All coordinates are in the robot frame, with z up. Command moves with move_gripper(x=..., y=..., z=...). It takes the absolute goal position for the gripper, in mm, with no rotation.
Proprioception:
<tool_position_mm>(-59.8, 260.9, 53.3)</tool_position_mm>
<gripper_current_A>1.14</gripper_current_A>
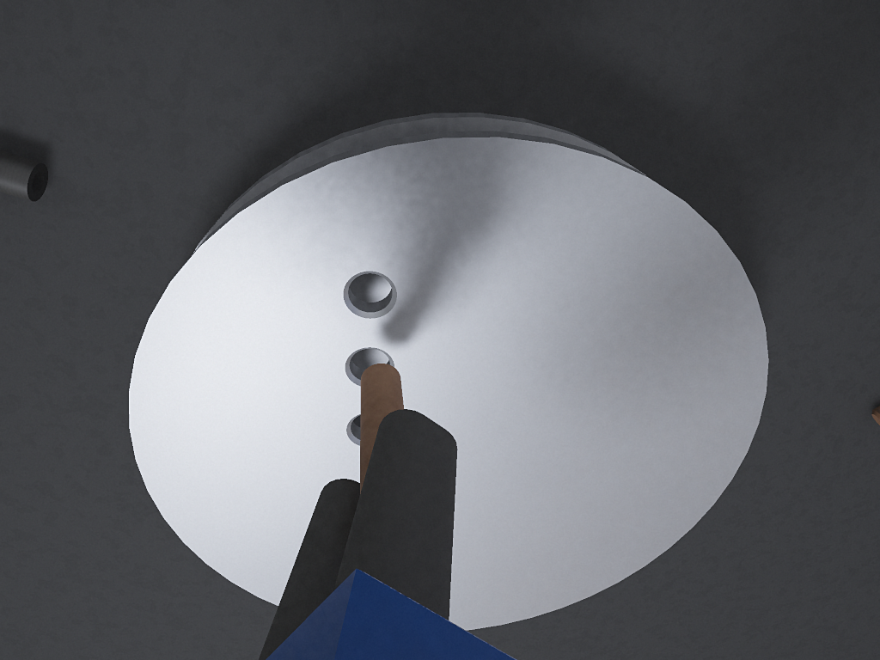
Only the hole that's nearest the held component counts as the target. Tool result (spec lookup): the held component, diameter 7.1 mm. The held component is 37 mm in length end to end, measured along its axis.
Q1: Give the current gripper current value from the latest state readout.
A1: 1.14 A

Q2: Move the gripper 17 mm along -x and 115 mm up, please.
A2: move_gripper(x=-76.8, y=260.9, z=168.3)
